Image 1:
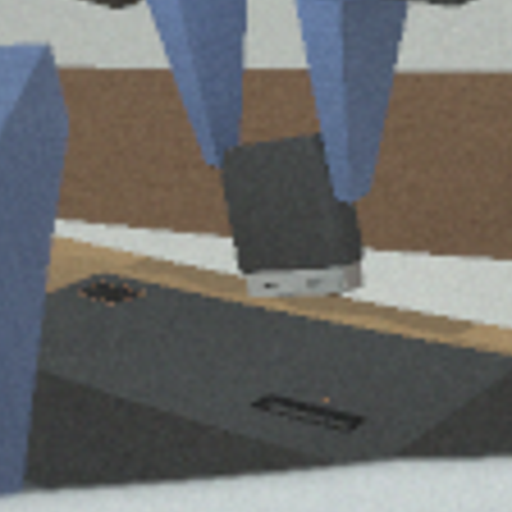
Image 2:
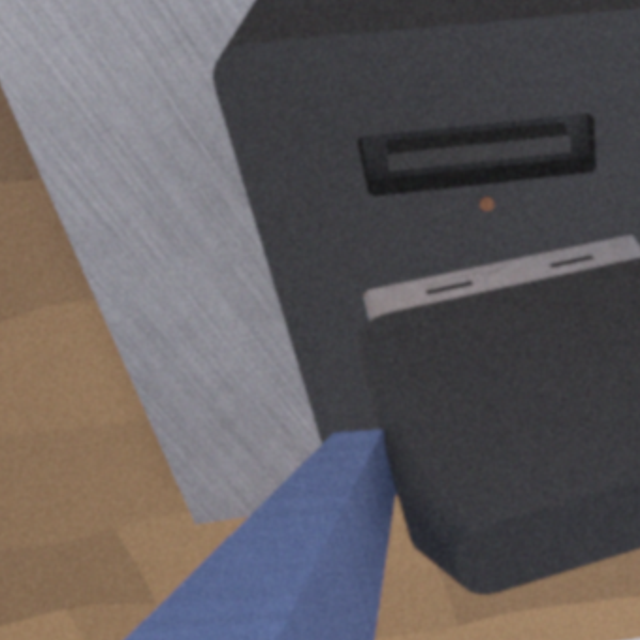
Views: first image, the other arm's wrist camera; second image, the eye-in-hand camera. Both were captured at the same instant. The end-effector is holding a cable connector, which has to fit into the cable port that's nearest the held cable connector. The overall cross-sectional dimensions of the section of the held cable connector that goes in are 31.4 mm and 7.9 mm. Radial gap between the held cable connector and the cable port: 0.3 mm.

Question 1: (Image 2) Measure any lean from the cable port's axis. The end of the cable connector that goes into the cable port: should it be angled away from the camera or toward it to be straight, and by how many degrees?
Away from the camera, 6°

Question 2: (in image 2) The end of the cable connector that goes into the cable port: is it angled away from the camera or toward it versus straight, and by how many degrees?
Toward the camera, 6°

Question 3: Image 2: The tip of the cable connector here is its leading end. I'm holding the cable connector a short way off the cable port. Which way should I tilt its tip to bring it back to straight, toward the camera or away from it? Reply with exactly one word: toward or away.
away

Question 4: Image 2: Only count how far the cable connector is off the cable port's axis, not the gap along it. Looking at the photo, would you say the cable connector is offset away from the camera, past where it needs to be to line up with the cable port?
Yes

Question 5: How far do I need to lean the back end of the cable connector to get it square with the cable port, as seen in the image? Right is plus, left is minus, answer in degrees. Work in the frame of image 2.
-11°

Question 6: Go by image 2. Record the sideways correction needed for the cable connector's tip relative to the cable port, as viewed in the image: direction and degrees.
Right, 11°
